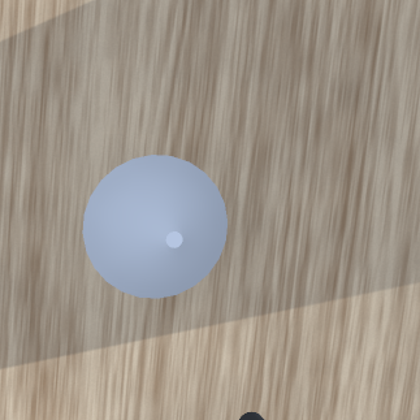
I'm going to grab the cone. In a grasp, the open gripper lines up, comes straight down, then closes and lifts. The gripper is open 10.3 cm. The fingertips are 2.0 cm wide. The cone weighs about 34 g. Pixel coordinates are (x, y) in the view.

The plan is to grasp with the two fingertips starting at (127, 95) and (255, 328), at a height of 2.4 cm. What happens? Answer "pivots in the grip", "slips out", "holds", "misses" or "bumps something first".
slips out
